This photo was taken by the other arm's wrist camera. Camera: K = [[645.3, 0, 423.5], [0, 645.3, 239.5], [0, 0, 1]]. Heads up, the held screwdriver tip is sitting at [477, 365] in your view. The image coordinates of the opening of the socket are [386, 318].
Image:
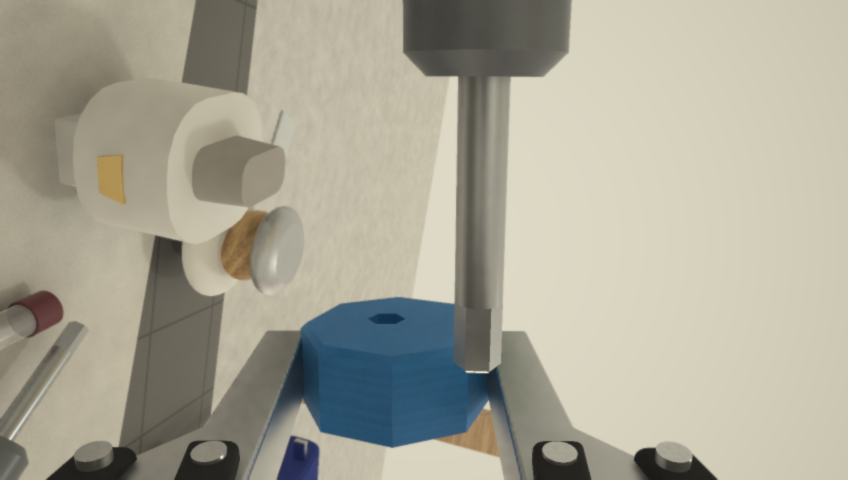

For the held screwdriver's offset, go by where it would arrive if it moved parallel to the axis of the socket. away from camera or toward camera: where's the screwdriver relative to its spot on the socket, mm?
toward camera, 30.7 mm

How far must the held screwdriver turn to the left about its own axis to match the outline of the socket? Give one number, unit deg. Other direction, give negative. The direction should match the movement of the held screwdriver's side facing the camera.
-4.8

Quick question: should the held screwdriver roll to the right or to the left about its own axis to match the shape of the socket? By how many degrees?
4.8° right

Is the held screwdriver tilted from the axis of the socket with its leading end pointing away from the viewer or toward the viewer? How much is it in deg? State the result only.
2.4° away

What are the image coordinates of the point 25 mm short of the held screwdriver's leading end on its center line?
[481, 198]

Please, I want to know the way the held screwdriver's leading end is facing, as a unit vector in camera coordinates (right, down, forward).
[0.00, 0.97, 0.24]

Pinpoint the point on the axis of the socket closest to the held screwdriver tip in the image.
[386, 302]

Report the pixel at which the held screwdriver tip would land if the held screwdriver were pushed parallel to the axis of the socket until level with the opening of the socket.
[476, 386]

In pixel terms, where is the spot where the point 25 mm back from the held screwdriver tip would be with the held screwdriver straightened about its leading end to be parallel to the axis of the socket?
[481, 197]
